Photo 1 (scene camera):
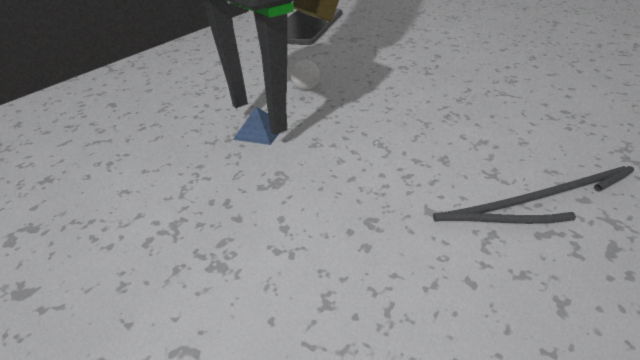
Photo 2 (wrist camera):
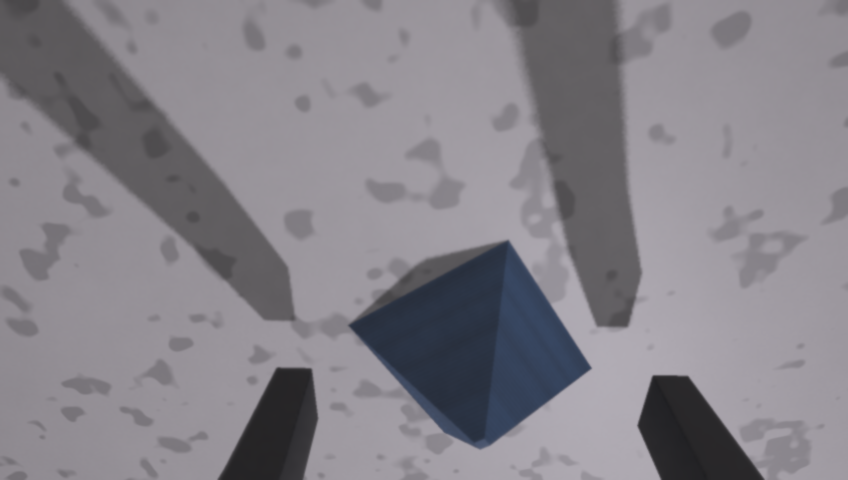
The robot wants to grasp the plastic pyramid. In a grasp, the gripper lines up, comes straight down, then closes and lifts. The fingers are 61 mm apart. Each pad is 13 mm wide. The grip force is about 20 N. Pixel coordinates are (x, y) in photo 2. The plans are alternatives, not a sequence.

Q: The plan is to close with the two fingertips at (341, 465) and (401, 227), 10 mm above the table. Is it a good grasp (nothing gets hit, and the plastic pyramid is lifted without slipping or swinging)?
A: No

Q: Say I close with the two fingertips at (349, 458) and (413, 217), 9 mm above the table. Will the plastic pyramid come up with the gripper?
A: No
